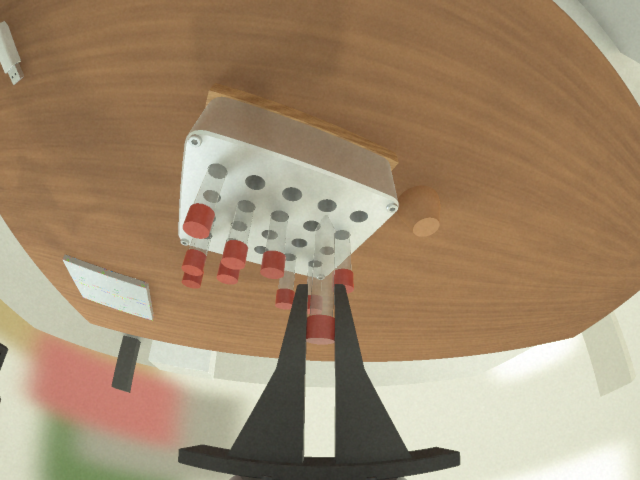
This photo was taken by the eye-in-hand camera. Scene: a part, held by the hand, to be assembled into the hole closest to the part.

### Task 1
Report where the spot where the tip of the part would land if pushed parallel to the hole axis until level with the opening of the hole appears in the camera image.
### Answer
[326, 207]

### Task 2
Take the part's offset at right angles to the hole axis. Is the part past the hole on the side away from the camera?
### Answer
Yes

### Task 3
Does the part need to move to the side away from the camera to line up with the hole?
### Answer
No

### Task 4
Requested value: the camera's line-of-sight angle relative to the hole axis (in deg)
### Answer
48 degrees

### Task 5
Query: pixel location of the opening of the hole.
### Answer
[327, 205]

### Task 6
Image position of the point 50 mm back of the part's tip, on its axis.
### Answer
[321, 310]

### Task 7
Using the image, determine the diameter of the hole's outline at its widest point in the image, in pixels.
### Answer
20 px

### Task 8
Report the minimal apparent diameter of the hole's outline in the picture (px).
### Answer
13 px

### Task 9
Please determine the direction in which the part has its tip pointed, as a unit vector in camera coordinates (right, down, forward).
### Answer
[0.05, -0.83, 0.56]

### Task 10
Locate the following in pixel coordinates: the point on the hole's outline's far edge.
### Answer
[326, 212]

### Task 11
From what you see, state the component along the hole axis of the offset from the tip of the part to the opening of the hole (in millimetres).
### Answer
6.1 mm

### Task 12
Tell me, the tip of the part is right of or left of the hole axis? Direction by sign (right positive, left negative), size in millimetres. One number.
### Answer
-0.4

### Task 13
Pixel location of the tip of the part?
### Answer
[326, 216]

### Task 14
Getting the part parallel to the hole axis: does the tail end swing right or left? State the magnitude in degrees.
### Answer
Right, 1 degree

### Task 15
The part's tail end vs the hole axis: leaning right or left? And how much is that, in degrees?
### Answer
Left, 1 degree

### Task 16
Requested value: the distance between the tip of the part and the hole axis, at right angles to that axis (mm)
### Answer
1.4 mm
